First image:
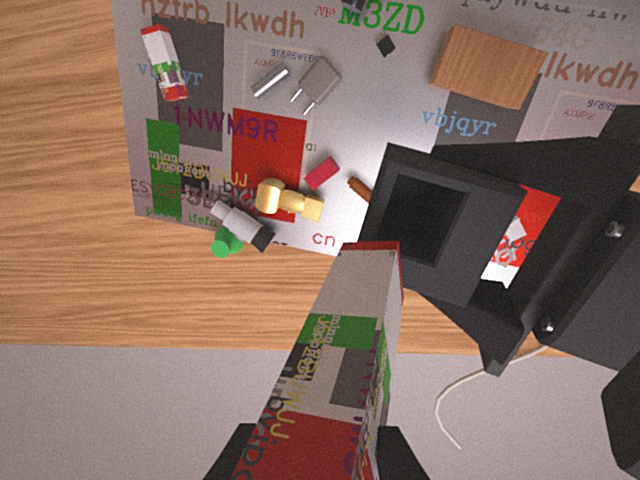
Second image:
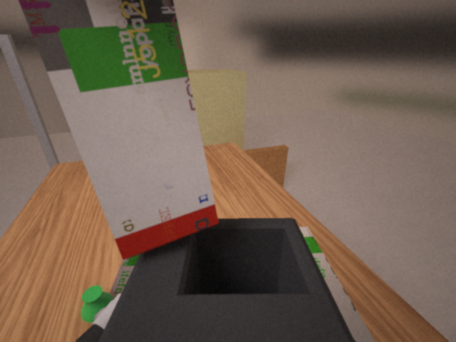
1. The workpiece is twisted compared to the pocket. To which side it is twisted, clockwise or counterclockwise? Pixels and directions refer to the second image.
Counterclockwise

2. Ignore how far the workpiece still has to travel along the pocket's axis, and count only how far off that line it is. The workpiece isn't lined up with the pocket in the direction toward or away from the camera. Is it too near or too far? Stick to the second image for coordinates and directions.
Too far

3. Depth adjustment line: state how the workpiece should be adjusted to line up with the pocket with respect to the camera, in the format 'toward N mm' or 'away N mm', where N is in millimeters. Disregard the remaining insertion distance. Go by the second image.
toward 10 mm

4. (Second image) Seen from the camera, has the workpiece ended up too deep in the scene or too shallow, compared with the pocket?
Too deep

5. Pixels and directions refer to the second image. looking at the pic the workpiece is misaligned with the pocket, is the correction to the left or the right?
to the right

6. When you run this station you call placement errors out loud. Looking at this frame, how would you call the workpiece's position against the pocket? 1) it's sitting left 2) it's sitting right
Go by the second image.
1

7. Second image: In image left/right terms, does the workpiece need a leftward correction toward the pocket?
No

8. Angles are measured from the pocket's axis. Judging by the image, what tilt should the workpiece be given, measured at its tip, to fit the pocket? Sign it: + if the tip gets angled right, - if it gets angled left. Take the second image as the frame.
-9°

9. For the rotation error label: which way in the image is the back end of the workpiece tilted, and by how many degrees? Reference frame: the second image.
Left, 9°

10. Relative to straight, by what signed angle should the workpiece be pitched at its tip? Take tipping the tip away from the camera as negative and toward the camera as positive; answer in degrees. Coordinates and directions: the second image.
-4°

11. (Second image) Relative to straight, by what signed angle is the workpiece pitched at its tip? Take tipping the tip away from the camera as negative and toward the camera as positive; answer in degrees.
+4°
